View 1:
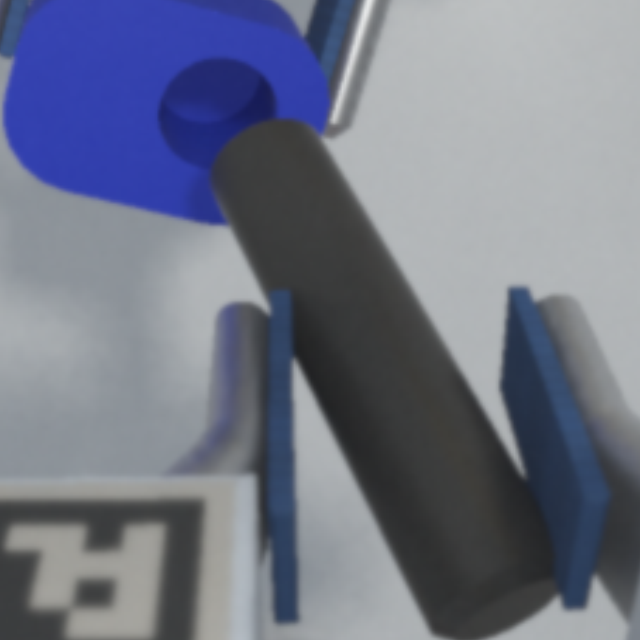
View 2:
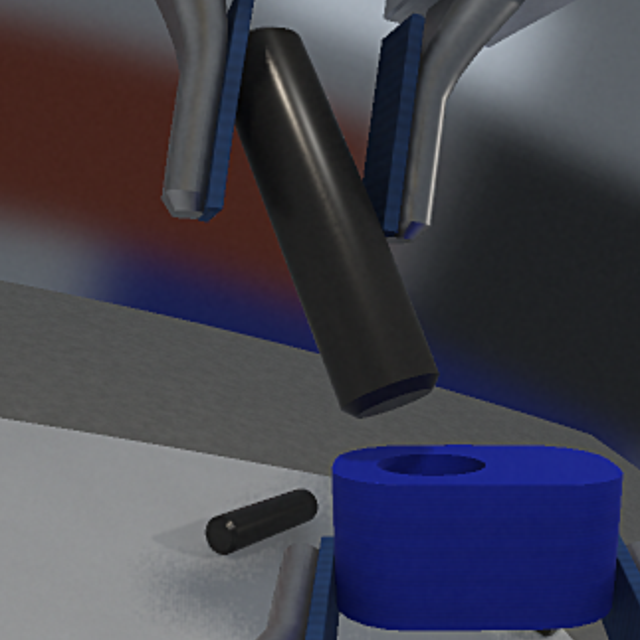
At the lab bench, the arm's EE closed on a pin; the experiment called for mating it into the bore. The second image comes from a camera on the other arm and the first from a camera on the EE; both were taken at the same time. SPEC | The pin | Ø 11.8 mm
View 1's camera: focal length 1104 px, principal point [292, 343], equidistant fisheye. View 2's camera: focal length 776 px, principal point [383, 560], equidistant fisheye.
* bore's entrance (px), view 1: [218, 114]
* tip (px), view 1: [262, 156]
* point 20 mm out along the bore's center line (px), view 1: [239, 194]
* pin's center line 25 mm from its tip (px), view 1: [367, 349]
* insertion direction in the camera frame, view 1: [-0.15, -0.53, 0.84]
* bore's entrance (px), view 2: [431, 464]
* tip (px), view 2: [394, 403]
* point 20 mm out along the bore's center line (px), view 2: [430, 286]
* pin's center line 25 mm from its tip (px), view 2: [320, 211]
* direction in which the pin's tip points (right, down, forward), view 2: [0.34, 0.94, 0.06]
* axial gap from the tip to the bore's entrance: 6.8 mm
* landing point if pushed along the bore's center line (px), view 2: [395, 462]
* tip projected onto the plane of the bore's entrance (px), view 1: [253, 131]

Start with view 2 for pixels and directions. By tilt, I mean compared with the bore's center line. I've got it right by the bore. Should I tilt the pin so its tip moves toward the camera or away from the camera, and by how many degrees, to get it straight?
Tip away from the camera, 14.6°

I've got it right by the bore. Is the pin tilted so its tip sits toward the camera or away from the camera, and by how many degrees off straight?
Tip toward the camera, 14.6°

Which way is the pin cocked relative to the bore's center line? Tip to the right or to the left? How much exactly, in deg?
right, 20.0 deg

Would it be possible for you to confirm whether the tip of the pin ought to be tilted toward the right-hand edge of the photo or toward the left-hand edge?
It ought to be tilted toward the left-hand edge.

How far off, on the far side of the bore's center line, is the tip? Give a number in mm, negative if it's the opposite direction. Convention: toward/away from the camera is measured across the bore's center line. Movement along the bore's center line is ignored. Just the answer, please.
0.7

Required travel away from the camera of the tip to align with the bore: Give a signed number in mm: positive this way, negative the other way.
-0.7
